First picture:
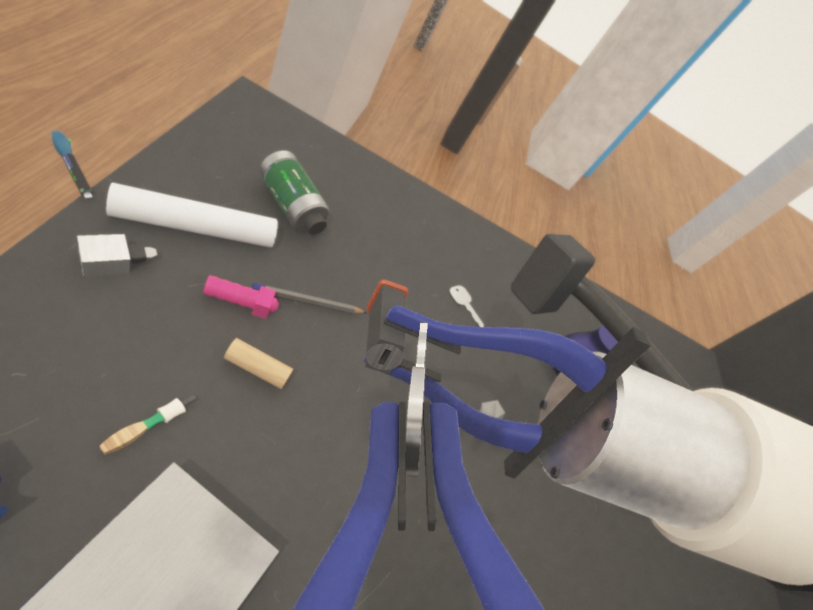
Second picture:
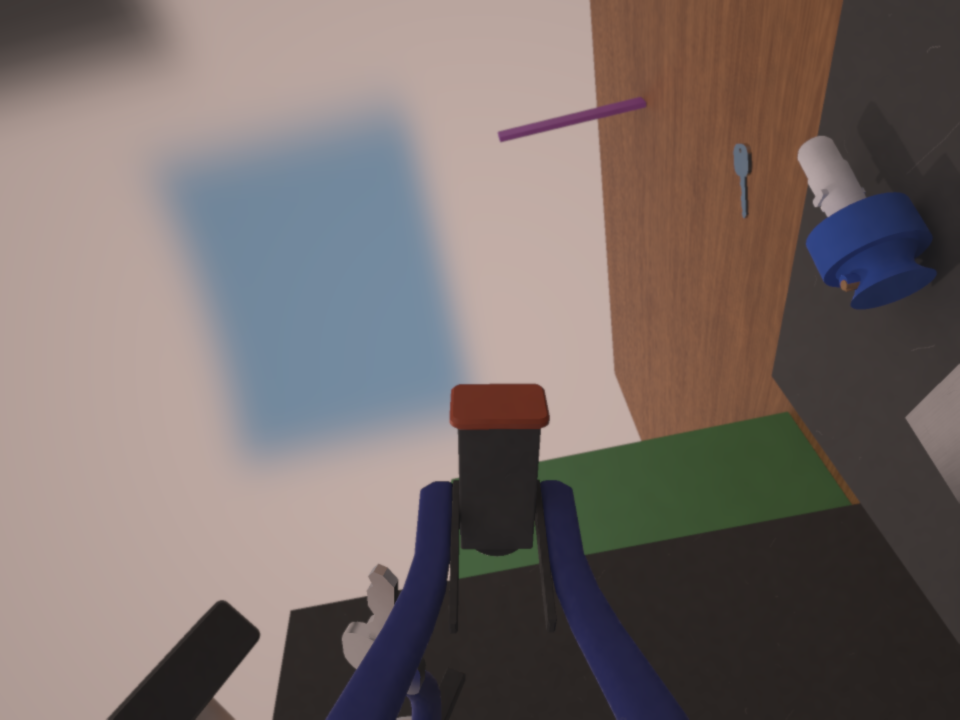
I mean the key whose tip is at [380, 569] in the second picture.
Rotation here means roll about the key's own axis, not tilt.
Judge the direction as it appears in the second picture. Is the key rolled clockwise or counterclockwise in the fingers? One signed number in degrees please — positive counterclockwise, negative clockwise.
0
